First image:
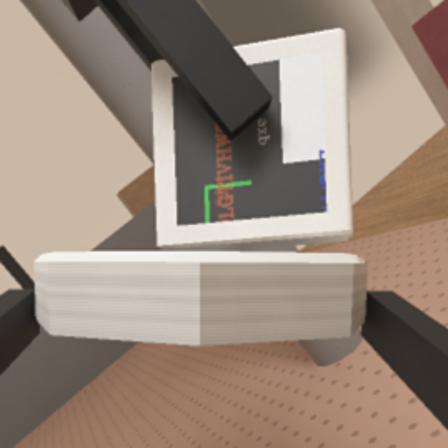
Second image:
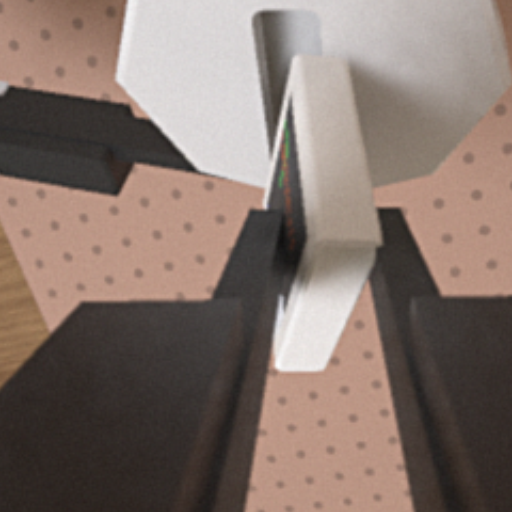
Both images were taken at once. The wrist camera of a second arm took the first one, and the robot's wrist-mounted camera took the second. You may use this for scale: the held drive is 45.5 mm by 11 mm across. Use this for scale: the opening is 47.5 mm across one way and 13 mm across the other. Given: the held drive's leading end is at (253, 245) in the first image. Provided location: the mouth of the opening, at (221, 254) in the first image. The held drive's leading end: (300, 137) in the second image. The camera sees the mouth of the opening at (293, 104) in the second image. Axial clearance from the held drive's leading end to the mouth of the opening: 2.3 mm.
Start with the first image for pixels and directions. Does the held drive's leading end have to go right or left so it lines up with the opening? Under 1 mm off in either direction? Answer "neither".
left
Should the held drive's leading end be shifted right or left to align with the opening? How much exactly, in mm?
left, 8 mm
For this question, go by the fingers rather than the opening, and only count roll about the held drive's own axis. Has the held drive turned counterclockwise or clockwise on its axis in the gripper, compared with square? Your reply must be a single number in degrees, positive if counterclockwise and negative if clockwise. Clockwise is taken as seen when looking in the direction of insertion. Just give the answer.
-12
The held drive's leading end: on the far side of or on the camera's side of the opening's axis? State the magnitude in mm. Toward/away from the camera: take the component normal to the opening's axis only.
far side, 2 mm
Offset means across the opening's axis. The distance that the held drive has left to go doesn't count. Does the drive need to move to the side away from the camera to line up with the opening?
No
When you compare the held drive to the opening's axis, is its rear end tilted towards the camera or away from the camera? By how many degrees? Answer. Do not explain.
away, 8 degrees
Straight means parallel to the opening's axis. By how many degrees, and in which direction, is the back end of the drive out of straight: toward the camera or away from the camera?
8°, away from the camera
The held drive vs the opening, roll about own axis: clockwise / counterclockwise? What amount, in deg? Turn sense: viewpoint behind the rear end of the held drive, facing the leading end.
clockwise, 13 degrees
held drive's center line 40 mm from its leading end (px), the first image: (247, 79)
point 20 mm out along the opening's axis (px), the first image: (222, 167)
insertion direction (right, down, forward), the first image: [-0.01, 0.99, 0.14]
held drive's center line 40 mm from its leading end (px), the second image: (319, 291)
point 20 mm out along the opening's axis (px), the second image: (286, 178)
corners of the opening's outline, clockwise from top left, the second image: (249, 9), (320, 10), (325, 176), (272, 175)
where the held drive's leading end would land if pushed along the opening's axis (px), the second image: (301, 130)
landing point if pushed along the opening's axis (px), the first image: (253, 255)
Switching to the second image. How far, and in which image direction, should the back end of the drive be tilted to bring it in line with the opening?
8° to the left
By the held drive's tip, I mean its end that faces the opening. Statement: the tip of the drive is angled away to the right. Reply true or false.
false
